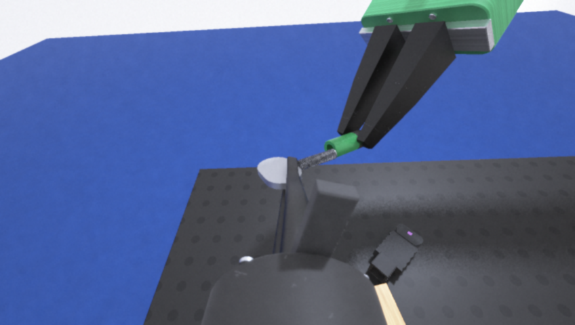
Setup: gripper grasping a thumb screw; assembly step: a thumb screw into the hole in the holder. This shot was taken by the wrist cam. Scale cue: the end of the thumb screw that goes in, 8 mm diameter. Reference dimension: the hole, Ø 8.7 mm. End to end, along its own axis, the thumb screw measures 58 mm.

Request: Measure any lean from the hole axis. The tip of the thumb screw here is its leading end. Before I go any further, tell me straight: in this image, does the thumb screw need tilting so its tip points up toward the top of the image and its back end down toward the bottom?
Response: Yes
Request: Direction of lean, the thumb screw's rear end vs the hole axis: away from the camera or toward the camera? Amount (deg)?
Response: 4° away
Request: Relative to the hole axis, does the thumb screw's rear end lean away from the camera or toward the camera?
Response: away
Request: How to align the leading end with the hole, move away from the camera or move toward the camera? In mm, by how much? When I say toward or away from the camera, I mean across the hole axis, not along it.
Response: 6 mm away
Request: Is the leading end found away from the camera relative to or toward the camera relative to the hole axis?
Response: toward
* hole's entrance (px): (330,149)
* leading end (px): (333,153)
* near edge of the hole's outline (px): (333,148)
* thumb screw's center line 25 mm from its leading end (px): (305,163)
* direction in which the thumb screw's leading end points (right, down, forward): [0.88, -0.28, 0.39]
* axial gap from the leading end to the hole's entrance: 3 mm
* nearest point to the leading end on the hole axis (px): (327,150)
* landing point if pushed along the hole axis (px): (336,152)
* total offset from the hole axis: 7 mm
